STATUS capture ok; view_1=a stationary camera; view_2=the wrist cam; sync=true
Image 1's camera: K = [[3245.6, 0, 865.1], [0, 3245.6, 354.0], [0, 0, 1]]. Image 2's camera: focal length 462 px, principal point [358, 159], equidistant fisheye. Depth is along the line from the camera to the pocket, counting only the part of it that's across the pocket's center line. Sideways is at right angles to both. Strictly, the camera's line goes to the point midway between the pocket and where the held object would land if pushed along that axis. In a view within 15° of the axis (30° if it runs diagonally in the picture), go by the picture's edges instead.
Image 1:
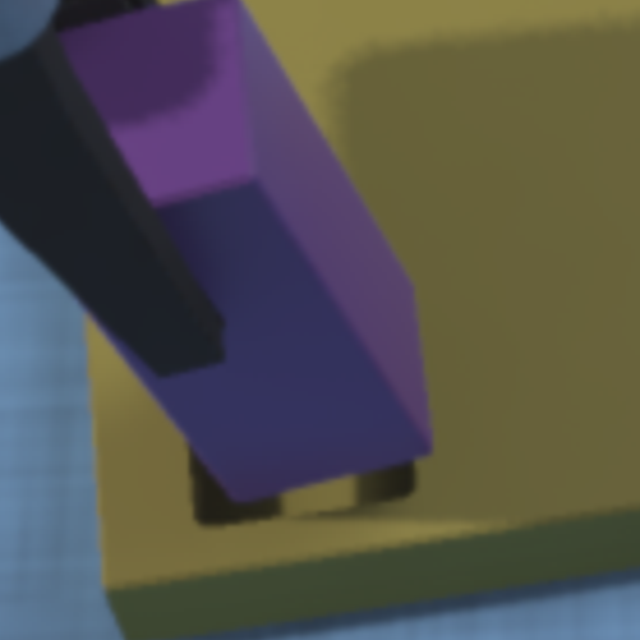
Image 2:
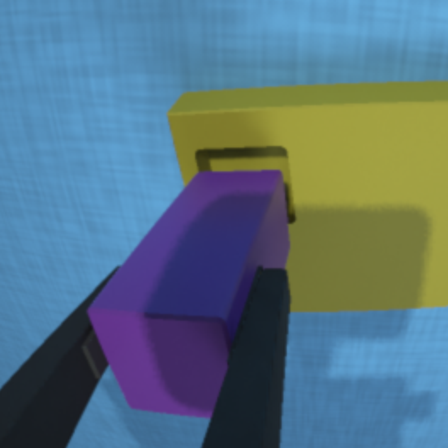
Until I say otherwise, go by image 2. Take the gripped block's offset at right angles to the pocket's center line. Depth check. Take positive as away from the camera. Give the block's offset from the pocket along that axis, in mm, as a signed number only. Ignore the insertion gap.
+3.6
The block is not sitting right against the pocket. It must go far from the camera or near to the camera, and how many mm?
Near to the camera, by 3.6 mm.
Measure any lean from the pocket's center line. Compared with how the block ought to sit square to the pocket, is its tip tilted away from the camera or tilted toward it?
Away from the camera
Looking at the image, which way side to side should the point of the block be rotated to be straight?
Left
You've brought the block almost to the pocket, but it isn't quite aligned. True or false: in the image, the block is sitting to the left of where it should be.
False
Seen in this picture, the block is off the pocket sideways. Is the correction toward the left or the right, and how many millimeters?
Toward the left, 1.2 mm
